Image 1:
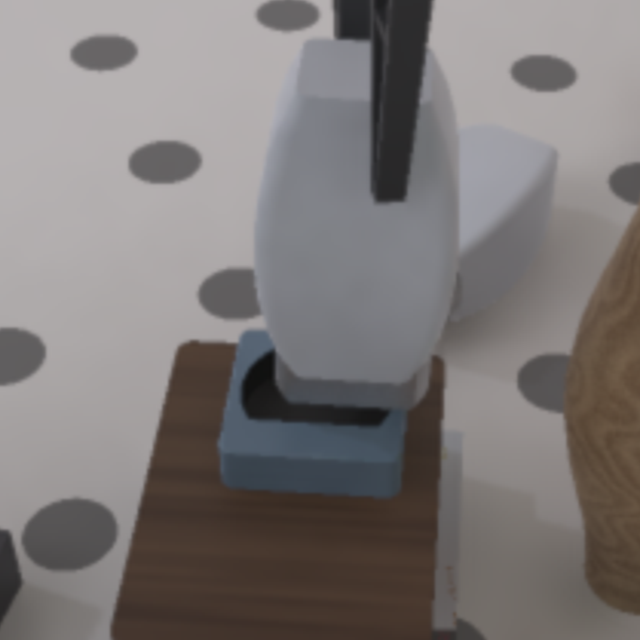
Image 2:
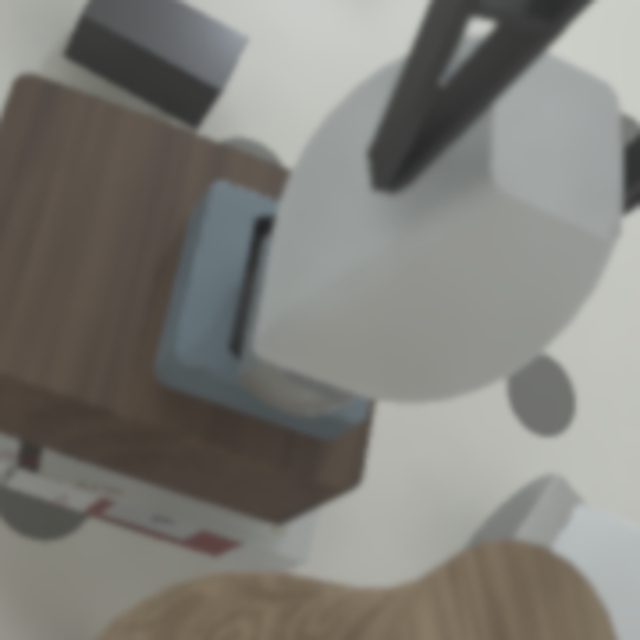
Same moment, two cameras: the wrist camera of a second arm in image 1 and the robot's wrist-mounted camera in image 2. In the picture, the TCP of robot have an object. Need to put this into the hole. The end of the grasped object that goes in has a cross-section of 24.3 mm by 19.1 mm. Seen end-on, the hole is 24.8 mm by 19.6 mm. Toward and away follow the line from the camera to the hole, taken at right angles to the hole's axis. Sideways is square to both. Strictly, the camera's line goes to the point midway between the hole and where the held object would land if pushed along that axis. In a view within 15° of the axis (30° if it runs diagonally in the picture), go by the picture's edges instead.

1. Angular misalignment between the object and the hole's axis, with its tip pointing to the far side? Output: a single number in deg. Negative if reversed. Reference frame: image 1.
-3
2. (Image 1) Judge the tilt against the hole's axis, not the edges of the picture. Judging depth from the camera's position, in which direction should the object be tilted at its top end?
Toward the camera's position
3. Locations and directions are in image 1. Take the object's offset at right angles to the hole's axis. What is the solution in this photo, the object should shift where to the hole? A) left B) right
A
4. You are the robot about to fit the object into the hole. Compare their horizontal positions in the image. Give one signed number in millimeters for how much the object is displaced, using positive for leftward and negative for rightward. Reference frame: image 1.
-5.5 mm
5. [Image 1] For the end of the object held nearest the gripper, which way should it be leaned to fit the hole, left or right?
left
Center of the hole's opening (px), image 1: (317, 391)
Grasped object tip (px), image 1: (352, 378)
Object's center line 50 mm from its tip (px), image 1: (364, 103)
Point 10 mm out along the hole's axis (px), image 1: (317, 345)
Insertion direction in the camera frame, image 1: [-0.03, 0.72, 0.70]
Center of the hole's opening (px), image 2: (289, 298)
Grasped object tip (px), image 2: (294, 326)
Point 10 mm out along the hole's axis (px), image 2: (321, 268)
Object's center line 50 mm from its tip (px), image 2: (528, 157)
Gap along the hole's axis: 3.2 mm
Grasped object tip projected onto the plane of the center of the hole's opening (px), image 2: (284, 335)
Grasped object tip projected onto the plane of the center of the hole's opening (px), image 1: (352, 392)
